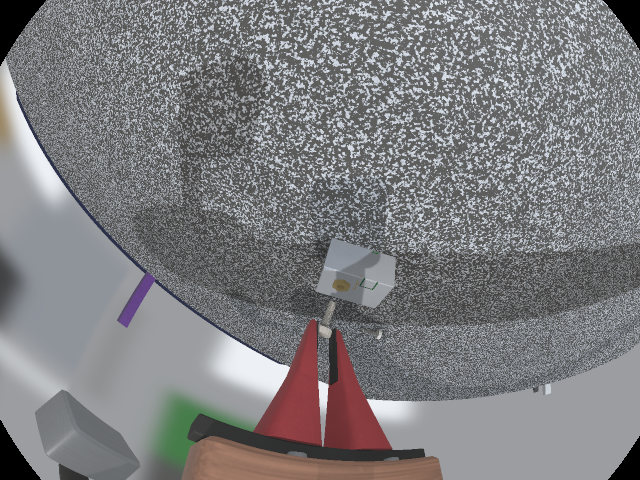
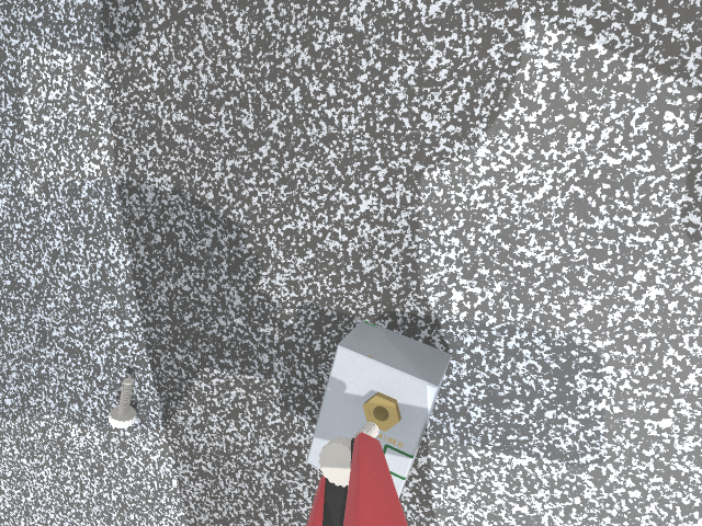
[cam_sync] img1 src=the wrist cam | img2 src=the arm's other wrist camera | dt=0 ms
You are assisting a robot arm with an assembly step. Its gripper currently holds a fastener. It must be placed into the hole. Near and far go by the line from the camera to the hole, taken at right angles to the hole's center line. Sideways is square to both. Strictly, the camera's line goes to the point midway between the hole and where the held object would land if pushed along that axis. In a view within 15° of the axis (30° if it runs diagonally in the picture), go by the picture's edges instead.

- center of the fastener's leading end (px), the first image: (332, 302)
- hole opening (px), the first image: (340, 287)
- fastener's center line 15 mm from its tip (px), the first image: (323, 328)
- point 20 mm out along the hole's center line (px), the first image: (333, 319)
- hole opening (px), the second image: (380, 413)
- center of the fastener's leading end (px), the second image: (371, 429)
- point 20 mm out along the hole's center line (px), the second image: (355, 457)
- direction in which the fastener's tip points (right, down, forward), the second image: [0.41, -0.11, 0.91]
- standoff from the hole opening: 11.3 mm
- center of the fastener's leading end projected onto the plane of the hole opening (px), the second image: (384, 406)
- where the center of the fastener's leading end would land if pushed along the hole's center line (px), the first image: (336, 285)
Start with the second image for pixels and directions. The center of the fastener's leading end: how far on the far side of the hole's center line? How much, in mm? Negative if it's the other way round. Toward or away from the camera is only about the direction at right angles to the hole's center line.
-2.5
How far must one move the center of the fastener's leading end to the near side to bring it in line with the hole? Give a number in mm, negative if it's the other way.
-2.5
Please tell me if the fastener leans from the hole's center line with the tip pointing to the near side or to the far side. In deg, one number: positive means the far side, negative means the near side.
4
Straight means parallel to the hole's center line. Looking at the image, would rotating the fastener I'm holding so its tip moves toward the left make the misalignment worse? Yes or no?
No
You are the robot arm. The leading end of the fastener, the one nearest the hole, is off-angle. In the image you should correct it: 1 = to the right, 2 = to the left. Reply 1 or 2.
2
